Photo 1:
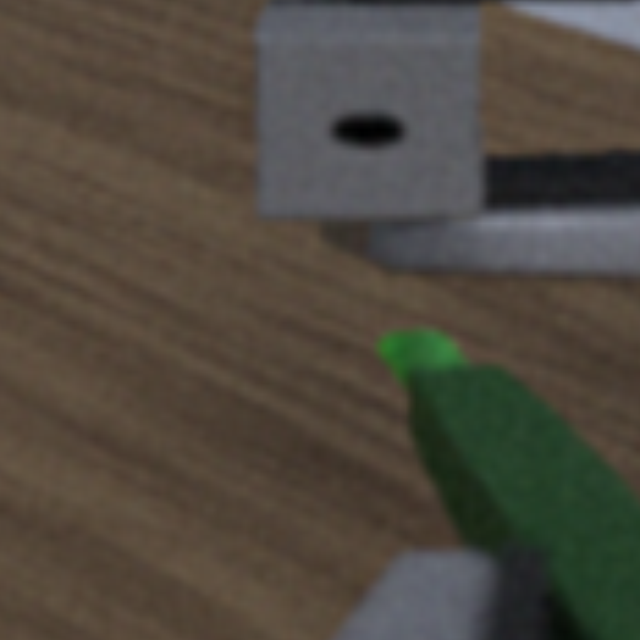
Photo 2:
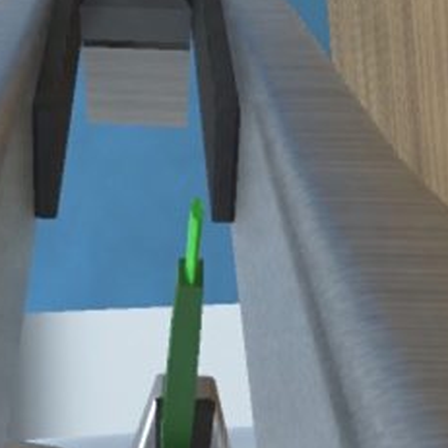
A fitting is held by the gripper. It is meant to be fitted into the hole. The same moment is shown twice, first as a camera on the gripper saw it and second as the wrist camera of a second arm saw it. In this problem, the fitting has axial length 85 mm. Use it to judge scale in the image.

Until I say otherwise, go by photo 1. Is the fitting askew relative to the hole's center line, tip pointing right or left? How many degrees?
10° left
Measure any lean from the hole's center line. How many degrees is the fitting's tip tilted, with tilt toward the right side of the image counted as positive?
-10°
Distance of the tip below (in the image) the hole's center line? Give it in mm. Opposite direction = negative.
8
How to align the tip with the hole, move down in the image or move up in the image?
Up
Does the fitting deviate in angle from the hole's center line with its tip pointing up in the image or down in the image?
Down
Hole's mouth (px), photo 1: [368, 130]
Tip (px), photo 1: [413, 344]
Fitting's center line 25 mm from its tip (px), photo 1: [488, 444]
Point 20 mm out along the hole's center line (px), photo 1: [358, 189]
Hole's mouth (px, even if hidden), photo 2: [140, 78]
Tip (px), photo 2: [197, 208]
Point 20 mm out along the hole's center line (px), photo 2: [141, 164]
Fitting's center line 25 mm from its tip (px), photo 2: [187, 314]
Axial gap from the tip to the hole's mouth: 26 mm
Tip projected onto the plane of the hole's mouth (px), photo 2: [203, 102]
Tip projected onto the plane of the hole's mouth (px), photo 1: [419, 251]
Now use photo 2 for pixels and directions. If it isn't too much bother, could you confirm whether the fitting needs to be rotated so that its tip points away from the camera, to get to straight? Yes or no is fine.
No
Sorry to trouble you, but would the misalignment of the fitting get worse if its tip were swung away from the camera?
Yes
